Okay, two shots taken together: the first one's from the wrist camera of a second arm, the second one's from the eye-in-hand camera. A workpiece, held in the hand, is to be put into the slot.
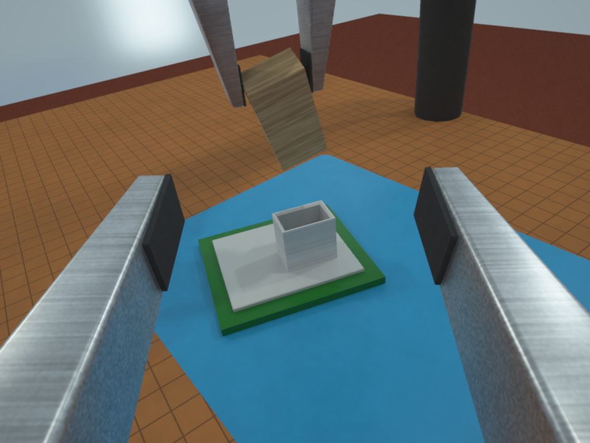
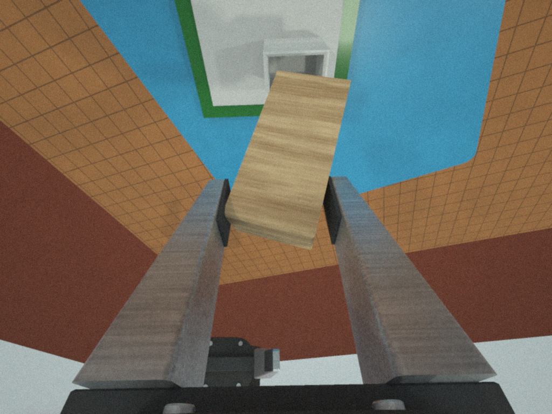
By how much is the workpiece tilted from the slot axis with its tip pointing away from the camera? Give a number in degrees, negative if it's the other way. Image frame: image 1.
+28

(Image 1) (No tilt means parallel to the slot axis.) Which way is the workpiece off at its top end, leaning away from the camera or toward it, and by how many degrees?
Toward the camera, 28°

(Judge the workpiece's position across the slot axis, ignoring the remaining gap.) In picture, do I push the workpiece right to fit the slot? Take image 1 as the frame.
No

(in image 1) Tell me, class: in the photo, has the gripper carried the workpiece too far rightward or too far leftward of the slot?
It has carried it too far rightward.

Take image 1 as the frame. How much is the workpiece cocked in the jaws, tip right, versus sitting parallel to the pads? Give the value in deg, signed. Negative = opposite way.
+17

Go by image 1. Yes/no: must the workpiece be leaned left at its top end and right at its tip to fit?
no

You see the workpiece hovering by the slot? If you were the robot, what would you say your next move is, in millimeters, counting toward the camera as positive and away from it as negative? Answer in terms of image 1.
+8 mm

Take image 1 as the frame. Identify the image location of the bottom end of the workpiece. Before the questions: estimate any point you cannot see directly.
[299, 150]

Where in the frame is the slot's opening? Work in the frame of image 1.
[302, 215]

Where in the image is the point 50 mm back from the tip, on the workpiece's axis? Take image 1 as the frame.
[282, 105]

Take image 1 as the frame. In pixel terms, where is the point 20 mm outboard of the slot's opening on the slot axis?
[300, 194]

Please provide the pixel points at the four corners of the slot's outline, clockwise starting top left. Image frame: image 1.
[276, 214], [319, 202], [330, 216], [285, 229]

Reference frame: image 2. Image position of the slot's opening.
[295, 75]

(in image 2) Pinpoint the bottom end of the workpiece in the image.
[312, 92]

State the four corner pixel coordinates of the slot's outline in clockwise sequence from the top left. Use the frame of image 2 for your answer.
[267, 57], [324, 55], [321, 91], [269, 93]

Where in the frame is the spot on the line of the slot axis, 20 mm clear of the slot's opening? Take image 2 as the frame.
[297, 85]

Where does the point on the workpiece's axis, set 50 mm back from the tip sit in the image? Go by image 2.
[288, 172]

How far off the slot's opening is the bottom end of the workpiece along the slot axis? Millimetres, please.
53 mm

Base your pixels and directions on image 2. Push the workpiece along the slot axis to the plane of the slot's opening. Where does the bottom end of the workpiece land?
[303, 63]

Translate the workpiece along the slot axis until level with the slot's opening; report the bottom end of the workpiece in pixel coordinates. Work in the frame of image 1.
[305, 209]

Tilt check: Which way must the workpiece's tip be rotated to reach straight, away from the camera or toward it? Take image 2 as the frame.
The tip must be rotated 18° away from the camera.

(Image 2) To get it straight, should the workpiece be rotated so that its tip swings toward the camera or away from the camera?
Away from the camera

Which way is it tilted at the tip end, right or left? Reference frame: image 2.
right

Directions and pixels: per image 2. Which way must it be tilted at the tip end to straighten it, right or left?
left

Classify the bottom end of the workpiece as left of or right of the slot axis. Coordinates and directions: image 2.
right

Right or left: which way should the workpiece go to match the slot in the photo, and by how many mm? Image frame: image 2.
Left, 7 mm
